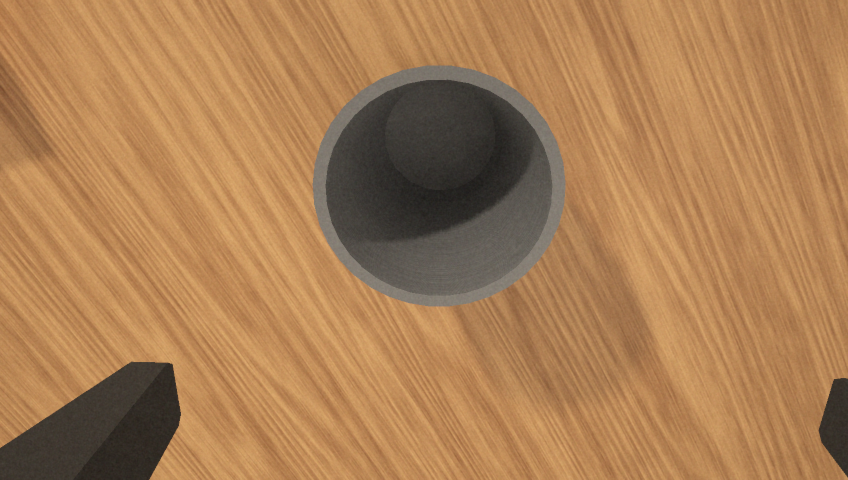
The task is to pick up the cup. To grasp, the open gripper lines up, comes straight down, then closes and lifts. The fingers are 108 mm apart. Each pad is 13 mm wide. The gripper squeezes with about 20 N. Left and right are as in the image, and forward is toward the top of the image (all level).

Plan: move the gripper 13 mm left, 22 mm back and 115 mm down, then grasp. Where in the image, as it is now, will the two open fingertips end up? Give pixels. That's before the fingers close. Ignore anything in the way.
(276, 244) and (586, 250)

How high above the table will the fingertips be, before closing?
31 mm

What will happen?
It slips out as the fingers close.

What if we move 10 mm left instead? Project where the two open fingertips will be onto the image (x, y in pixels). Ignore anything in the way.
(119, 386) and (766, 402)

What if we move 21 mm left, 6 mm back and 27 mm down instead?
(132, 333) and (642, 344)

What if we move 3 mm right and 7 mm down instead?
(206, 367) and (820, 381)
